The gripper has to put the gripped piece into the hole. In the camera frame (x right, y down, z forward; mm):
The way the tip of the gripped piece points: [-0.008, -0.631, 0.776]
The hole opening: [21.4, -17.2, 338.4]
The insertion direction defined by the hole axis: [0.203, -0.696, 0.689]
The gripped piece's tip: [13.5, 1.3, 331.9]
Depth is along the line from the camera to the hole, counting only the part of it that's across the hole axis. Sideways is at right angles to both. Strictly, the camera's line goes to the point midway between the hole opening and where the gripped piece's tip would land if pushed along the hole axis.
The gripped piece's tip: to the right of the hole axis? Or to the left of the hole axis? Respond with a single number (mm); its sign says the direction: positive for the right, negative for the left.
-3.0

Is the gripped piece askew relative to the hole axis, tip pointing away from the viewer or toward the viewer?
away

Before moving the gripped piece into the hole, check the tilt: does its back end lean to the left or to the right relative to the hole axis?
right

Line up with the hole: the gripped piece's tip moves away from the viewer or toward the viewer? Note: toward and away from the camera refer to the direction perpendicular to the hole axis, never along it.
toward
